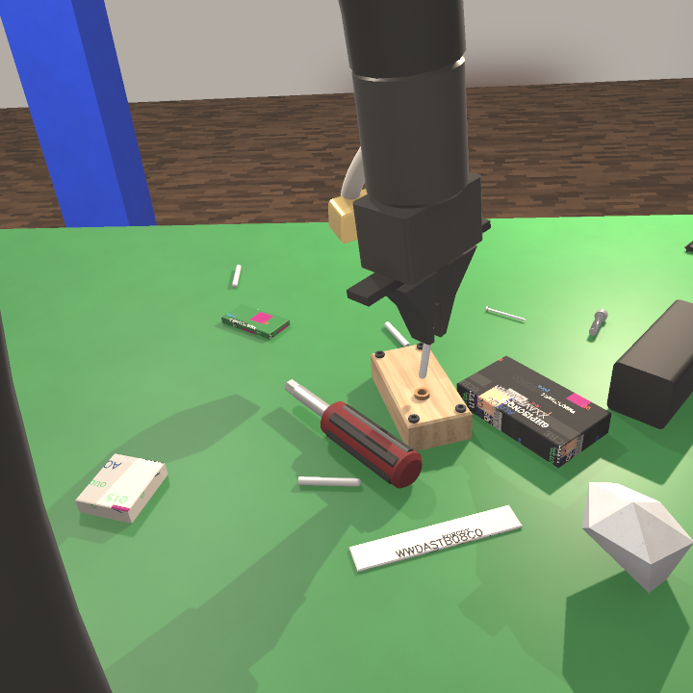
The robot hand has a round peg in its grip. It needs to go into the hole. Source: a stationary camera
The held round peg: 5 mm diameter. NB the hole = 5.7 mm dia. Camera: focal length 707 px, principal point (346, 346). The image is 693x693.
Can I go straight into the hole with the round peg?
No. Tilt the round peg's back end 8° left and 3° closer to the camera, pivoting on its bottom. Move the round peg 3.4 mm closer to the camera. Then push it straight in.
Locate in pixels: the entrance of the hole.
(422, 391)
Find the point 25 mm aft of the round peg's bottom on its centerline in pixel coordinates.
(427, 344)
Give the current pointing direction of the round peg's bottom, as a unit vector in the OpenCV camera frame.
[-0.07, 0.85, 0.52]
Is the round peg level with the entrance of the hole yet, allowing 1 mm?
No
